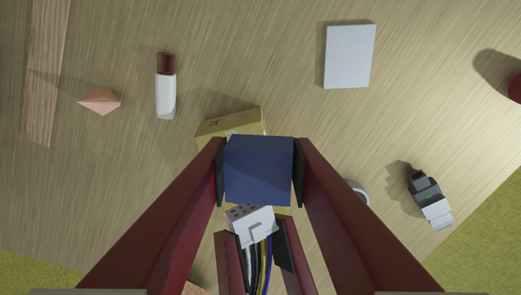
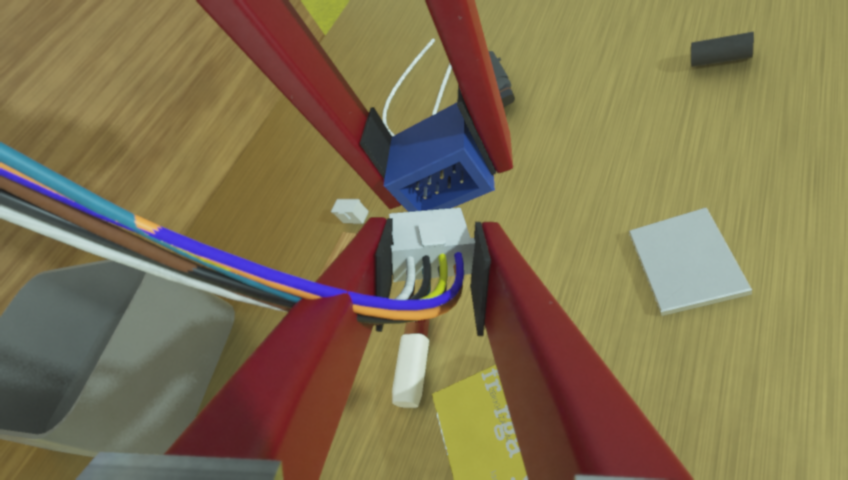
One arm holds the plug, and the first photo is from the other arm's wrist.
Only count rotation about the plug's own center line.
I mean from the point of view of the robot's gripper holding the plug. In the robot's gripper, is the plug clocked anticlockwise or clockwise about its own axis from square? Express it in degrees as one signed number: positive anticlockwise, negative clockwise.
0.5
